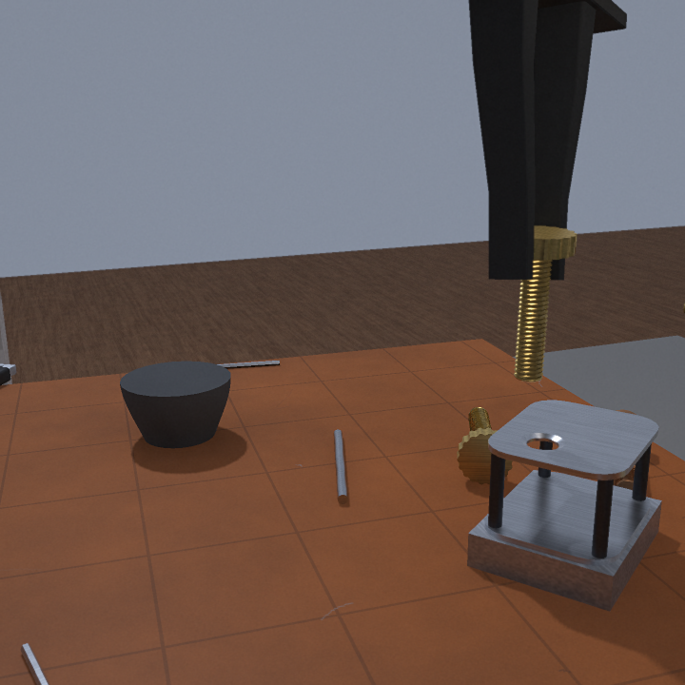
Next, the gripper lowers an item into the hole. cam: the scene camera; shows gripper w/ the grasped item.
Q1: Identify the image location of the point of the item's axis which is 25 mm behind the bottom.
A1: (533, 307)

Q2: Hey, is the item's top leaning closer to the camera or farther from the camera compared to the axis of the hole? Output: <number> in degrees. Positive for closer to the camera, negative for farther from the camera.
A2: 2

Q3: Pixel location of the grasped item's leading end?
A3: (528, 377)

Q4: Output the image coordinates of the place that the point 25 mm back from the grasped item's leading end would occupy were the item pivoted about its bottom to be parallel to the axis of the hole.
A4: (532, 307)

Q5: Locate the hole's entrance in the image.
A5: (542, 441)

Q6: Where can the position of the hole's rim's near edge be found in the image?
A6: (542, 447)

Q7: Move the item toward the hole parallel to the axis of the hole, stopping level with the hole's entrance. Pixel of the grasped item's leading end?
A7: (524, 437)

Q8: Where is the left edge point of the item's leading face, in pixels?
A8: (514, 376)

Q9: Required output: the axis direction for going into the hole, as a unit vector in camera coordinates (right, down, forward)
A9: [0.01, 0.96, 0.28]

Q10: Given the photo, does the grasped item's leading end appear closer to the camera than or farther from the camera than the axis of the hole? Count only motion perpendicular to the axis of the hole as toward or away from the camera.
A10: Farther

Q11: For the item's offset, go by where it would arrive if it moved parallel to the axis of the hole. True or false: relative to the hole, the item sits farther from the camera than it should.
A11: True

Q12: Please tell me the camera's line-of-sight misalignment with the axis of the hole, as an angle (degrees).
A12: 67

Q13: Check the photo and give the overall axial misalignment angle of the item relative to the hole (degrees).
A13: 2
